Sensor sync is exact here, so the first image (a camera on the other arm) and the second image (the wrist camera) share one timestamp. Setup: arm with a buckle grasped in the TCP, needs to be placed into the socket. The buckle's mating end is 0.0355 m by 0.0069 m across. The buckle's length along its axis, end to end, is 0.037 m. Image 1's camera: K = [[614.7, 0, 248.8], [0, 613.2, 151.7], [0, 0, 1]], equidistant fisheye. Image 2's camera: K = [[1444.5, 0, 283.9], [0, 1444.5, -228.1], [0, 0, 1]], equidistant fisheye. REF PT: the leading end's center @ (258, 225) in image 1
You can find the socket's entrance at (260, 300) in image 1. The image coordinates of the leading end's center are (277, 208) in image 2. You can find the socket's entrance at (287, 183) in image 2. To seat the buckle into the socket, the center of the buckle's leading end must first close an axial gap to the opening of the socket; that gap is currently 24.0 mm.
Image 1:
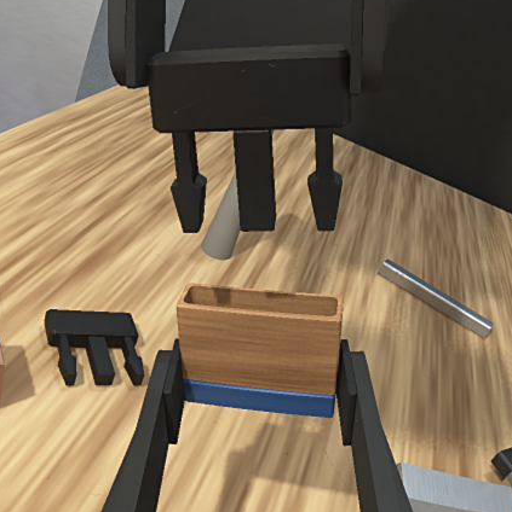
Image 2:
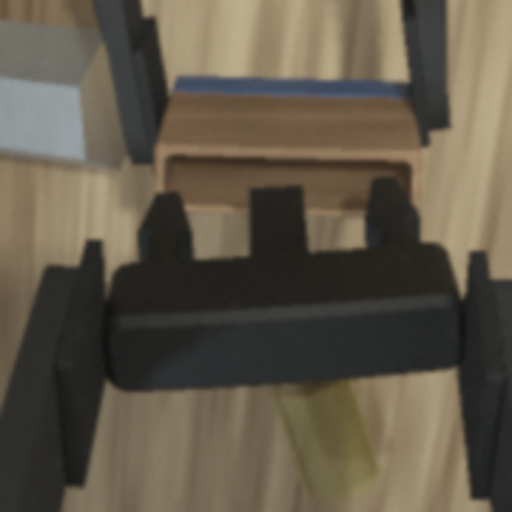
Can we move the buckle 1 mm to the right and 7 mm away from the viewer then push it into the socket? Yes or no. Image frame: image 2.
No. Swing the buckle's rear end 3° to the left, pivoting on its leading end. Turn it 5° clockwise, as seen from its rear end. Then make that move, and slide it straight in.
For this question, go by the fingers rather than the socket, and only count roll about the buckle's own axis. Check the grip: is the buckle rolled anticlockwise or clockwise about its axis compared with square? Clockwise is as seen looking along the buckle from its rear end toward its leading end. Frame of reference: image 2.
anticlockwise
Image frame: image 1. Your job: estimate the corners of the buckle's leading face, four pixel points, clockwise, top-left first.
(188, 219), (333, 216), (334, 231), (182, 233)
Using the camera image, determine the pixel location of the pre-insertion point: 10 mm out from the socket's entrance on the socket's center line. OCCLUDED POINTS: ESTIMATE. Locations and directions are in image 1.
(260, 265)
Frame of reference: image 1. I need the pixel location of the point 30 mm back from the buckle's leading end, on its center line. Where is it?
(249, 87)
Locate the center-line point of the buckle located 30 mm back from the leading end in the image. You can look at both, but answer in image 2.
(283, 318)
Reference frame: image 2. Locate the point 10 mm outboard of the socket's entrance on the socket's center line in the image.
(286, 211)
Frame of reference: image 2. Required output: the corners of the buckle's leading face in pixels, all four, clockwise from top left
(153, 192), (397, 175), (399, 222), (158, 239)
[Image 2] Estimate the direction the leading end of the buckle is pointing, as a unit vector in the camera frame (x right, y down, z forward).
[-0.03, -0.13, 0.99]
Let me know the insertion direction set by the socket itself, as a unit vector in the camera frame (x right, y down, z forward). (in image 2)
[0.02, -0.13, 0.99]
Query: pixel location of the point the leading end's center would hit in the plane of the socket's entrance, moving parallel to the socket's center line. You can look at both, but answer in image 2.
(282, 140)
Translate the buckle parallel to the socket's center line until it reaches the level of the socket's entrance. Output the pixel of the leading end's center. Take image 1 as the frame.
(259, 317)
